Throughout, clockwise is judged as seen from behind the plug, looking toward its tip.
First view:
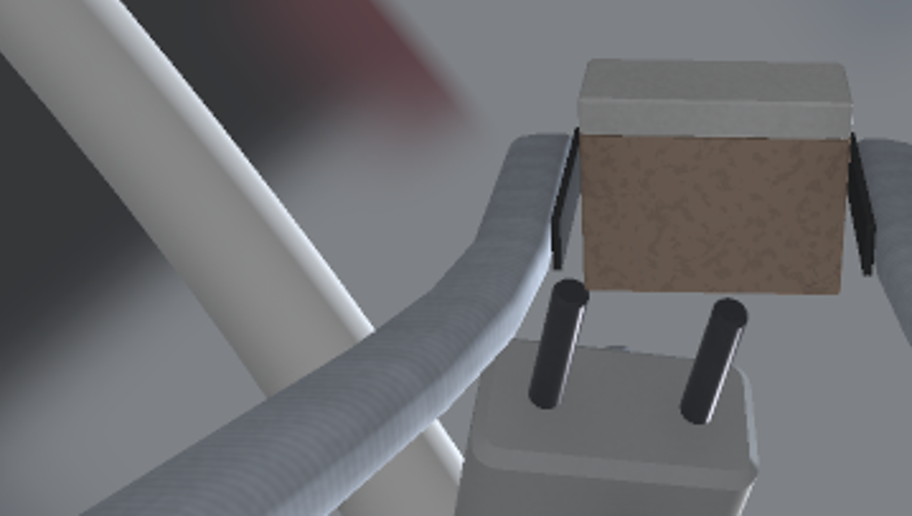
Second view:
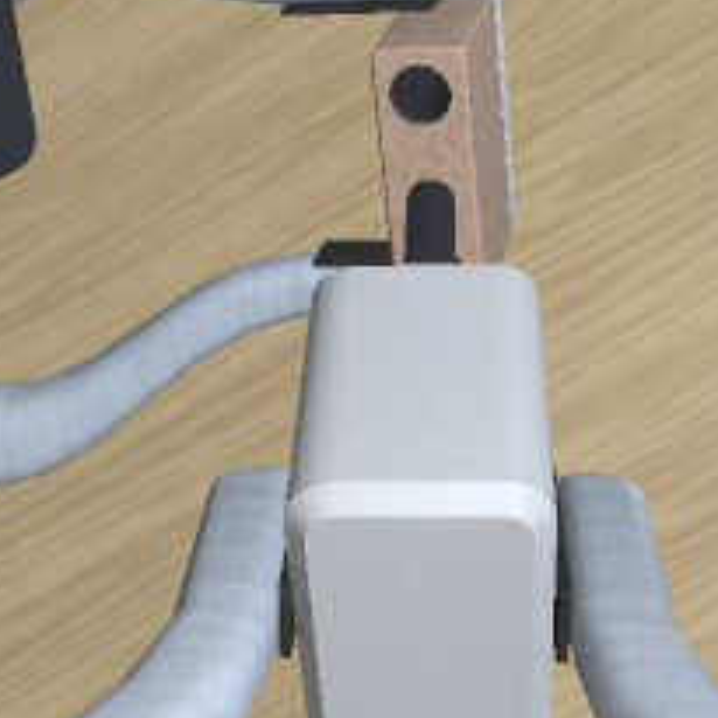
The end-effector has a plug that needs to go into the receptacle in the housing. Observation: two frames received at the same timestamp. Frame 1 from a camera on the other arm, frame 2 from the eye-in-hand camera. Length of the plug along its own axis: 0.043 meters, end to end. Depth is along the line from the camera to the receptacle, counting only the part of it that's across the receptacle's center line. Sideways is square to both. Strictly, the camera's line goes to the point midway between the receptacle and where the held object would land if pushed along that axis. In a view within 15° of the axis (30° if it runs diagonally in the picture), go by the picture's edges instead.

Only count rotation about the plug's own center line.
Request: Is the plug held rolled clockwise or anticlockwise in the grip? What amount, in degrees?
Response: 2.4° anticlockwise
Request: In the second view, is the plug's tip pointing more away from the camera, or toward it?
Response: Away
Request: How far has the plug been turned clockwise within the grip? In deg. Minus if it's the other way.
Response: -2.4
